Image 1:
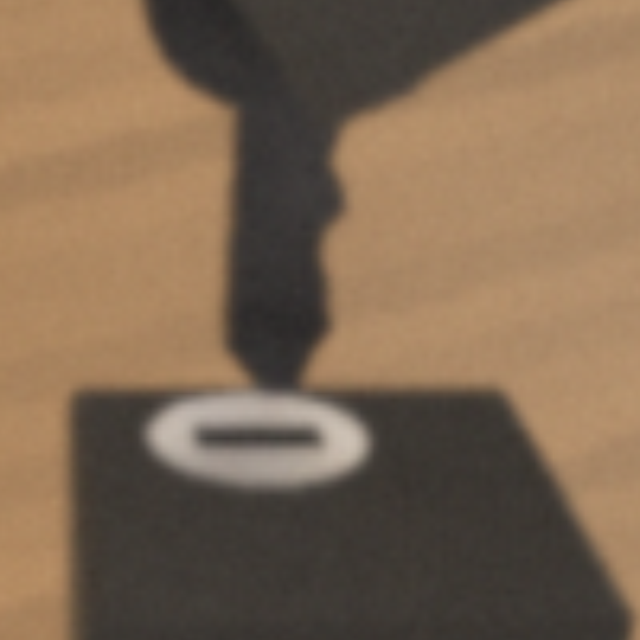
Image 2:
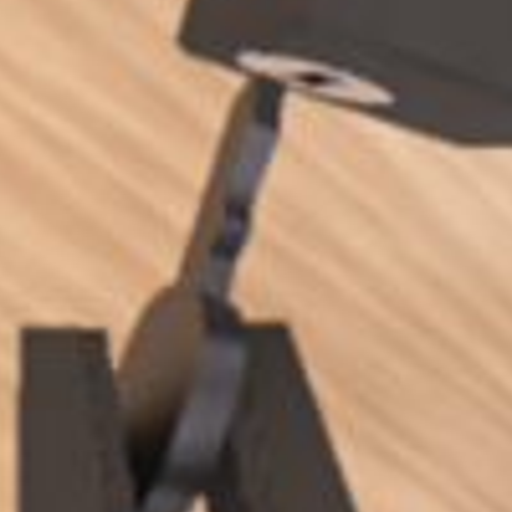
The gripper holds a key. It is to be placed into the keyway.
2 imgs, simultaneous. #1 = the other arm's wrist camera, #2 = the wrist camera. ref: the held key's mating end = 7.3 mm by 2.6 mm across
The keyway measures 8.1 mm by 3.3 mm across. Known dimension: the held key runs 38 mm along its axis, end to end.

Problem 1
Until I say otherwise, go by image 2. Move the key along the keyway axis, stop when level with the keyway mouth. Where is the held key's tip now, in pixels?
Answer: [273, 61]

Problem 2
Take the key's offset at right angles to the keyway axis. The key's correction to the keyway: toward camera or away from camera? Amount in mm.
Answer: Away from camera, 3.2 mm.

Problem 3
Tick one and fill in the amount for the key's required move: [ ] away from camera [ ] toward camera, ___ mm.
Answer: Away from camera, 3.2 mm

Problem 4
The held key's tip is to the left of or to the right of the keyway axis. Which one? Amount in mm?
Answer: 3.6 mm left

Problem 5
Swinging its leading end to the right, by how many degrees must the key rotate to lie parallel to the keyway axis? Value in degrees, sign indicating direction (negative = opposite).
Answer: -1

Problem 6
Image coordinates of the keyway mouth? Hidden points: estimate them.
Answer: [314, 78]

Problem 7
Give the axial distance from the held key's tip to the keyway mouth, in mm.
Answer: 1.3

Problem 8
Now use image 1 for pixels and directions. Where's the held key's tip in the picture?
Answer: [276, 388]

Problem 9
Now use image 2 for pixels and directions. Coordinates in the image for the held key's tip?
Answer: [269, 76]

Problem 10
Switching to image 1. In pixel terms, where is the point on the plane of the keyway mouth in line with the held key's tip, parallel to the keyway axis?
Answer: [275, 407]

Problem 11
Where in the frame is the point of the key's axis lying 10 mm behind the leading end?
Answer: [287, 237]

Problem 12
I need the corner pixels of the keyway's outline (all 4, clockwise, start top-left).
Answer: [191, 426], [319, 426], [327, 448], [195, 448]

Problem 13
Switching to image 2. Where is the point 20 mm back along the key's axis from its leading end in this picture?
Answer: [194, 314]

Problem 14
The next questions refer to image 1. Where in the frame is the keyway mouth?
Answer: [258, 437]

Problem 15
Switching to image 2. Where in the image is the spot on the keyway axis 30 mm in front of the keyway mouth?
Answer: [212, 429]

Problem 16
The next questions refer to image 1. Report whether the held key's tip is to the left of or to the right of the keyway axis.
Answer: right

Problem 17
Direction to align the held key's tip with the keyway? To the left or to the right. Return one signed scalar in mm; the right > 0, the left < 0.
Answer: -1.0
